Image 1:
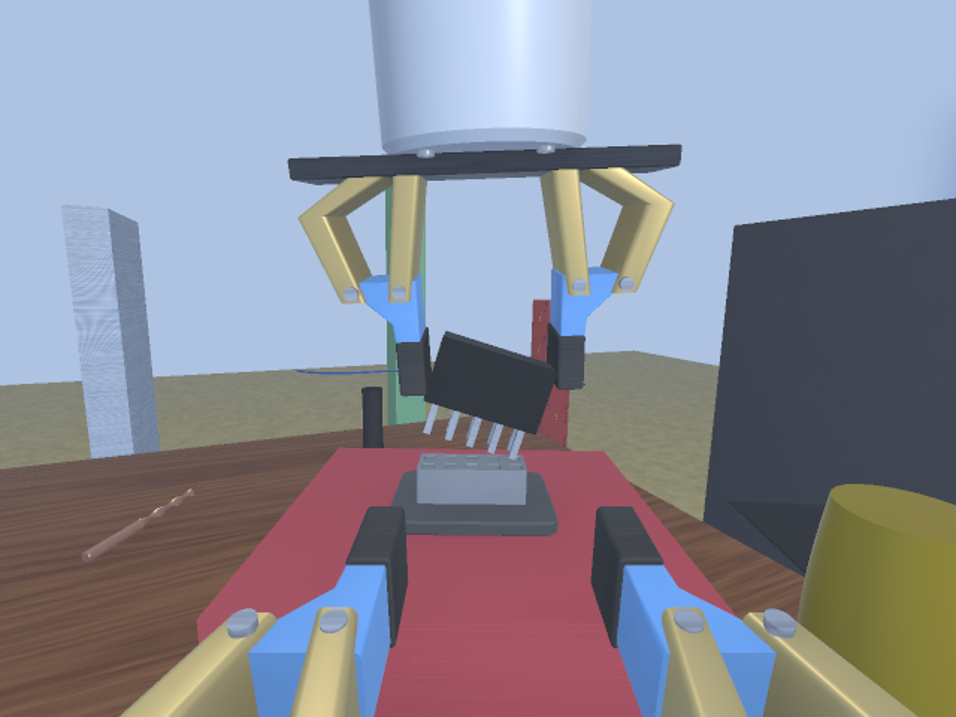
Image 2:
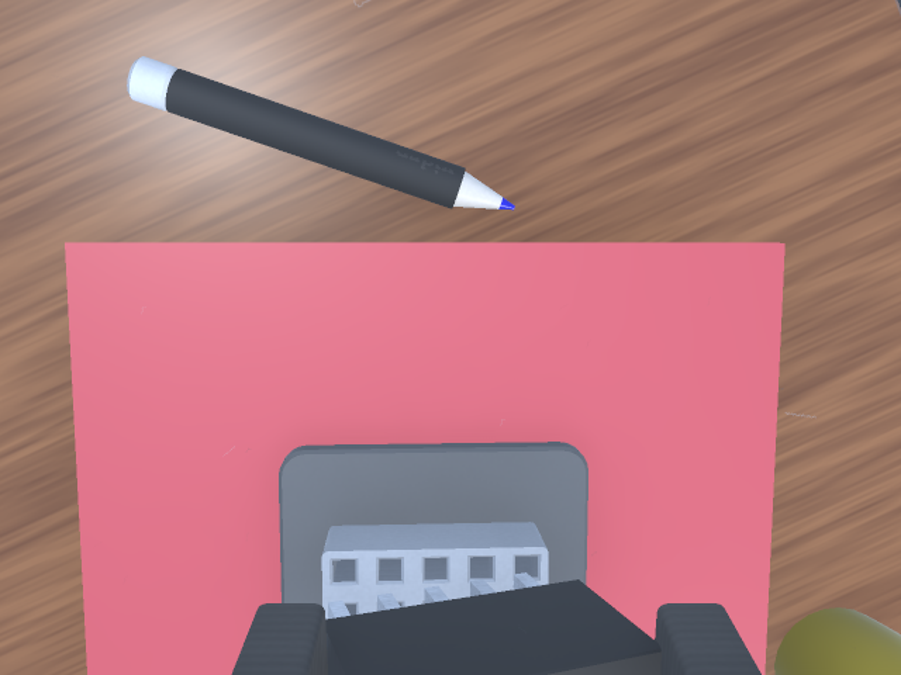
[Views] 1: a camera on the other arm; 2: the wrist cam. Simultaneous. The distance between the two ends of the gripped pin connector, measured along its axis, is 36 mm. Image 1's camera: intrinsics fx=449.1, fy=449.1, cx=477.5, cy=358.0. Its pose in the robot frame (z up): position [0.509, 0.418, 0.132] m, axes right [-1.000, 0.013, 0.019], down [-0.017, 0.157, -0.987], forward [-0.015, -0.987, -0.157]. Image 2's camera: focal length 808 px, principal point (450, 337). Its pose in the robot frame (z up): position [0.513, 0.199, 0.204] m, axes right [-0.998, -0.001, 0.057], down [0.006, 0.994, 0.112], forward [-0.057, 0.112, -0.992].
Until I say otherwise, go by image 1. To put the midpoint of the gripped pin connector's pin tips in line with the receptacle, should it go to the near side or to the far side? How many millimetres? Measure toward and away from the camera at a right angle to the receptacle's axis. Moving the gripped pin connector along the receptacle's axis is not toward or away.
0.7 mm to the far side
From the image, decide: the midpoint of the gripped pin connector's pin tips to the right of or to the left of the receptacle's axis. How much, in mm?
1.1 mm left
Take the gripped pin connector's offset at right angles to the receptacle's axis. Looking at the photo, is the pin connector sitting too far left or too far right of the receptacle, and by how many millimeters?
Too far left, 1.1 mm
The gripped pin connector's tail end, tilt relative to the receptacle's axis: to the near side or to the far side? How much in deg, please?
0°
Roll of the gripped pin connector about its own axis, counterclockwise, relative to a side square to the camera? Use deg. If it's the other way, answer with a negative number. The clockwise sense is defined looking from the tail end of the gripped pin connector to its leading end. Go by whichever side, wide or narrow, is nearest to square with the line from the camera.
6
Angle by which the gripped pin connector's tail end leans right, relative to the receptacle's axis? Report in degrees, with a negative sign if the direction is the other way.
17
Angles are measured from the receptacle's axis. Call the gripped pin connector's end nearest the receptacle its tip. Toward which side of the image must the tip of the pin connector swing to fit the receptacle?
Right
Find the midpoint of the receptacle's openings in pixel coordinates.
(472, 461)
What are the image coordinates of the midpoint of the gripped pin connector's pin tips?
(469, 441)
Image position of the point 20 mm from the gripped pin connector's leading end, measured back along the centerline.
(486, 391)
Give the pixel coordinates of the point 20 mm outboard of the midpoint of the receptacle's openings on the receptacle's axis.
(473, 409)
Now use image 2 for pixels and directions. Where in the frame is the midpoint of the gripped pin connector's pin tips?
(431, 616)
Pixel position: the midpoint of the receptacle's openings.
(436, 591)
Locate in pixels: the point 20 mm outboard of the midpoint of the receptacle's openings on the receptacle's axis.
(441, 648)
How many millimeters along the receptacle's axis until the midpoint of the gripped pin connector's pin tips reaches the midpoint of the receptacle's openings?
8.1 mm
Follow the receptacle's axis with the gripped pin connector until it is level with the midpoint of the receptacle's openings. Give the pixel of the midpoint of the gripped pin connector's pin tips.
(429, 595)
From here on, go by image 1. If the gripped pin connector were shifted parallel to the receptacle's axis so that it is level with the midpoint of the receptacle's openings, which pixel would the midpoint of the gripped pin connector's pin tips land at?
(469, 462)
